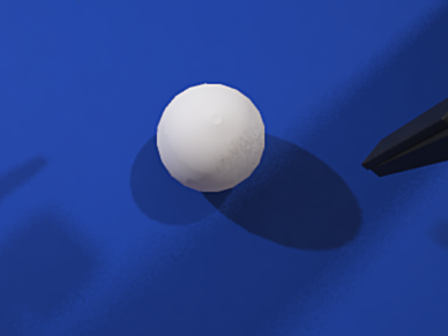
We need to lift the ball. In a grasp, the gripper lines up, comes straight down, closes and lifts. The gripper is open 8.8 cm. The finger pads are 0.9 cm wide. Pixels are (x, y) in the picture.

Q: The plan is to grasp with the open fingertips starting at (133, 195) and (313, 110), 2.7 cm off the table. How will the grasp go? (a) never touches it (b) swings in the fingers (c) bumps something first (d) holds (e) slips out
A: d
